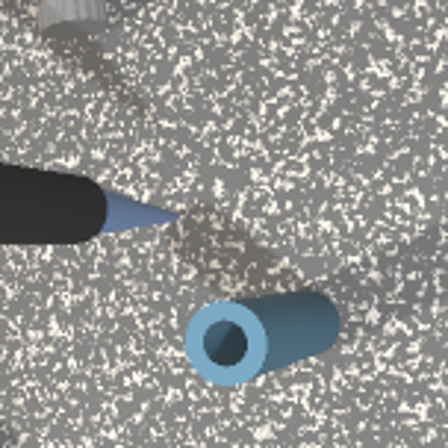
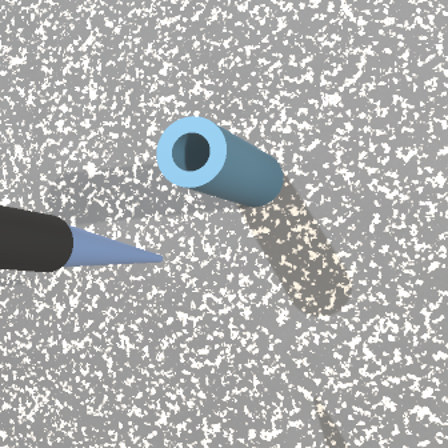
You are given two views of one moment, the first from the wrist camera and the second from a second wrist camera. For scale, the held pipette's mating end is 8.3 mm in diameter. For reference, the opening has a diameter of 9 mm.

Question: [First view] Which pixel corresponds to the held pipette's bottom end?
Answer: x=175, y=217
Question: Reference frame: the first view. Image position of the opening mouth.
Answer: x=225, y=343
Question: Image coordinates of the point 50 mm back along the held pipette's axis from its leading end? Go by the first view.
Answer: x=75, y=209
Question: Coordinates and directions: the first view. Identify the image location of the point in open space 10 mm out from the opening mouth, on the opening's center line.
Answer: x=208, y=347
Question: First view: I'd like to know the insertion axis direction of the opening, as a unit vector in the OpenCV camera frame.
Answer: [0.47, 0.01, 0.88]
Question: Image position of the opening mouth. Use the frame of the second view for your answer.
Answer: x=190, y=151
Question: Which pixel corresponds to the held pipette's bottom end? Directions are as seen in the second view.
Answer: x=159, y=258
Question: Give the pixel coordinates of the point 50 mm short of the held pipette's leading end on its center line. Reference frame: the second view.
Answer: x=47, y=243
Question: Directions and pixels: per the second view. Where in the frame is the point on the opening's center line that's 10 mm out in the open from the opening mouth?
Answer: x=177, y=146
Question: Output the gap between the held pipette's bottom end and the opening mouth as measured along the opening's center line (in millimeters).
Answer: 11.1 mm
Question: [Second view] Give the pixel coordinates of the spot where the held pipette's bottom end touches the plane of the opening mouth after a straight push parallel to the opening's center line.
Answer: x=174, y=259
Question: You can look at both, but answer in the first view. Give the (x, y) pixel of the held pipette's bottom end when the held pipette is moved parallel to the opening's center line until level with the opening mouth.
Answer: x=195, y=218
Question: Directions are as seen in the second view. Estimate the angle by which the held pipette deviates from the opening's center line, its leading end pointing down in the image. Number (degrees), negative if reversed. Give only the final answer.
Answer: 1.1
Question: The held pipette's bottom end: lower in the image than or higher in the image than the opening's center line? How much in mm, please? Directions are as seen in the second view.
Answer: Lower, 25.0 mm
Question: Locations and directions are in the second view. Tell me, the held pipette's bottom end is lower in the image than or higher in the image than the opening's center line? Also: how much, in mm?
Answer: Lower, 25.0 mm
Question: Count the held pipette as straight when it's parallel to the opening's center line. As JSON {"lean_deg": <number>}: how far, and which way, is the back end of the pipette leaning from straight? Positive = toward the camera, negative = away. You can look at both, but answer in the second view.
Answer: {"lean_deg": -4.1}
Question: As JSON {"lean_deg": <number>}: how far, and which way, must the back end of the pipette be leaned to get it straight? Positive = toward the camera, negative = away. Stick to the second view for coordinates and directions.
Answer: {"lean_deg": 4.1}
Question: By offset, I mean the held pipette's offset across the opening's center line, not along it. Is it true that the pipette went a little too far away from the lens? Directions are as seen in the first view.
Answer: Yes
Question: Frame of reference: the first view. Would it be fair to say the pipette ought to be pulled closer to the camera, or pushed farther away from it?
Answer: pulled
